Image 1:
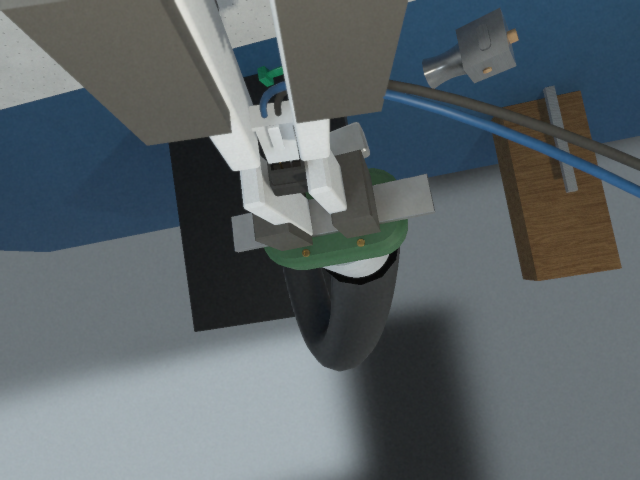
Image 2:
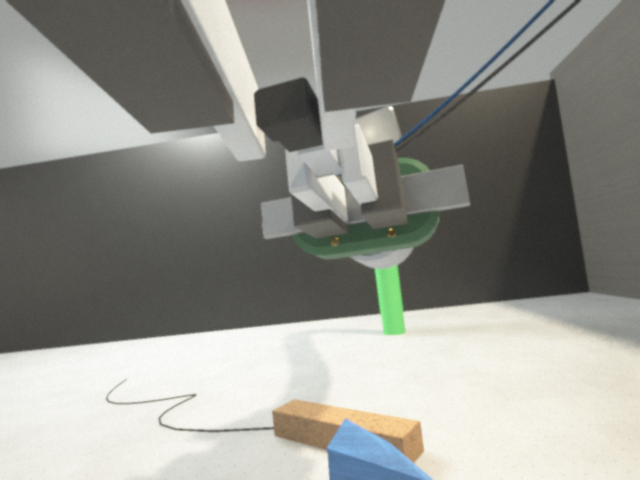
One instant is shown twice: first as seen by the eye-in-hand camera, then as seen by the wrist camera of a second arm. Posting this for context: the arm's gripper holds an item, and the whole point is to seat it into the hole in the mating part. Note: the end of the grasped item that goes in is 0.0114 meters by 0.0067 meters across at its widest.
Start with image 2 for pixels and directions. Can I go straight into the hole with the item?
Yes. It's lined up and straight, so push it straight in.
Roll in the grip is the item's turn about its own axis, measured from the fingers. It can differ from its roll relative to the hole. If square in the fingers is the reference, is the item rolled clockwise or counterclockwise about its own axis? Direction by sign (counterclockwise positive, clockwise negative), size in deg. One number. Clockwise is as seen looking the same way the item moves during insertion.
0
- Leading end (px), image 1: (283, 153)
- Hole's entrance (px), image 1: (285, 160)
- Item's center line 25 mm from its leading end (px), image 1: (272, 118)
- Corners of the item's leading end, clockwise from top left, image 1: (266, 147), (297, 142), (299, 159), (268, 164)
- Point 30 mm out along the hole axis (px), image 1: (273, 120)
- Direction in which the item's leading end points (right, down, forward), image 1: [0.02, 0.19, 0.98]
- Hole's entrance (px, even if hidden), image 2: (306, 135)
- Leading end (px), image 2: (311, 142)
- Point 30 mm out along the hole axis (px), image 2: (328, 164)
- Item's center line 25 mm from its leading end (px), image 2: (329, 165)
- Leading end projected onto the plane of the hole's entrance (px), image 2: (306, 135)
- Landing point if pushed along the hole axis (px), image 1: (285, 160)
